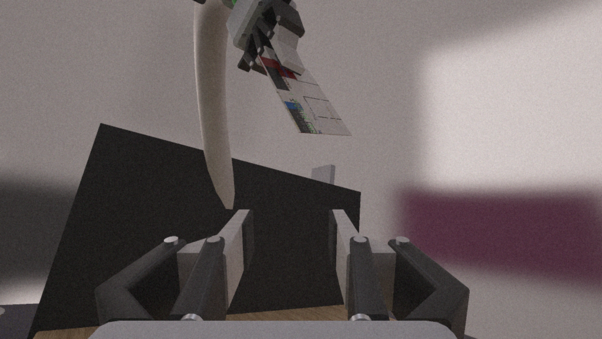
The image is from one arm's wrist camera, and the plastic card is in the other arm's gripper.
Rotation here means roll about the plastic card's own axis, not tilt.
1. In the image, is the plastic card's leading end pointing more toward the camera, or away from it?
Toward
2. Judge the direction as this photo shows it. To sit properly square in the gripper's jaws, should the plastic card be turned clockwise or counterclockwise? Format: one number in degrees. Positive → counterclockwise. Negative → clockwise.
-8
